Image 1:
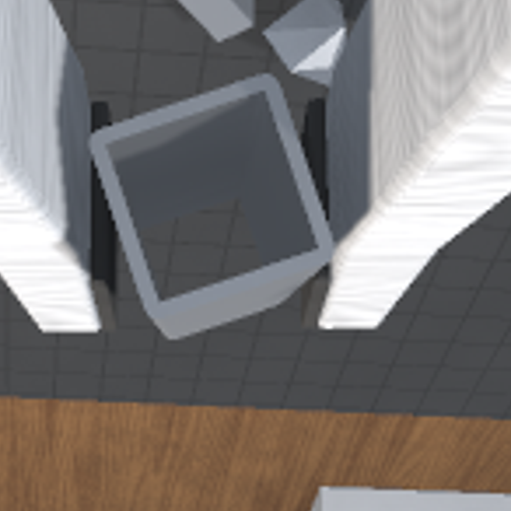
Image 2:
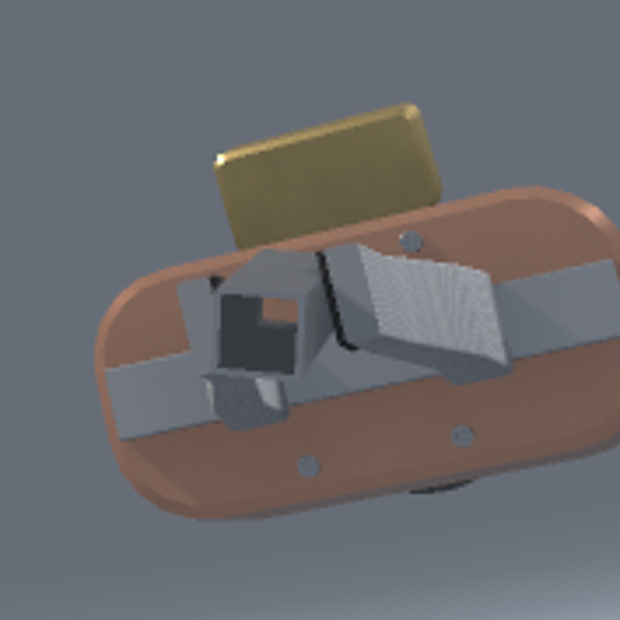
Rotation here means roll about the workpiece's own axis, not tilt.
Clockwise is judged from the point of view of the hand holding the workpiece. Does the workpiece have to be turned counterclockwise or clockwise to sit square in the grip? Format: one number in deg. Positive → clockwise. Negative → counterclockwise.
18
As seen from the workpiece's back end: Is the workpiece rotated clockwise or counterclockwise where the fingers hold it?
counterclockwise
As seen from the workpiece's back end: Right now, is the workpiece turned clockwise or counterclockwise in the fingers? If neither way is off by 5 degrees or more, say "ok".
counterclockwise
